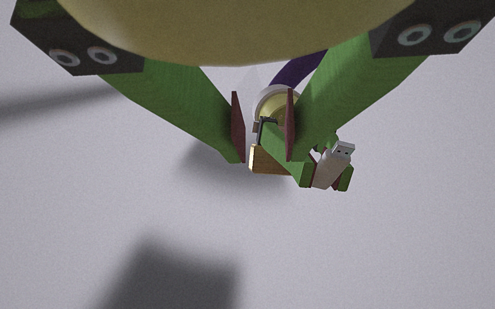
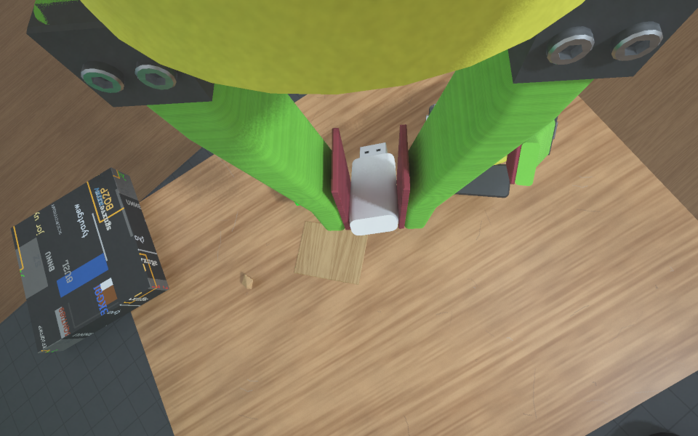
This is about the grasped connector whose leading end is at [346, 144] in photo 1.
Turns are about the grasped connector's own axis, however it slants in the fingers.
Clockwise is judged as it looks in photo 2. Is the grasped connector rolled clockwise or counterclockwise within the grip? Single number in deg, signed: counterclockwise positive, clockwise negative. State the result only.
9.3
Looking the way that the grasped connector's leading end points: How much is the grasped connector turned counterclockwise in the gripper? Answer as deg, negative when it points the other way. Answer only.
9.3
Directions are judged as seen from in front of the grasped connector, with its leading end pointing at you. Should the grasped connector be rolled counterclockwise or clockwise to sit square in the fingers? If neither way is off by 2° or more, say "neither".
Counterclockwise
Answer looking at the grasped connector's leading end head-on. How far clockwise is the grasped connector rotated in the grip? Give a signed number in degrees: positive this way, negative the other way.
9.3
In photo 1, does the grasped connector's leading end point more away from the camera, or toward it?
Toward
